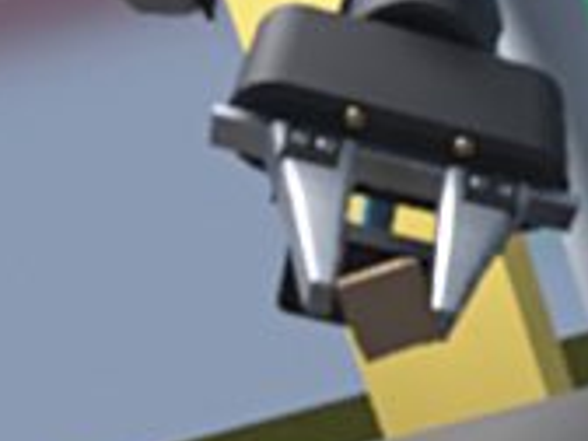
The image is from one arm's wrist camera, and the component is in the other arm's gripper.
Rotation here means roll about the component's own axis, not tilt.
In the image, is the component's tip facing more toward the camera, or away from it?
toward
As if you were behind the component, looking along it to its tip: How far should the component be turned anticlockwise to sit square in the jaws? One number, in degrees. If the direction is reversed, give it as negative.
32
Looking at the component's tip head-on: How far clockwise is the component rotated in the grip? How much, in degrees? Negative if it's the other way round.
-32
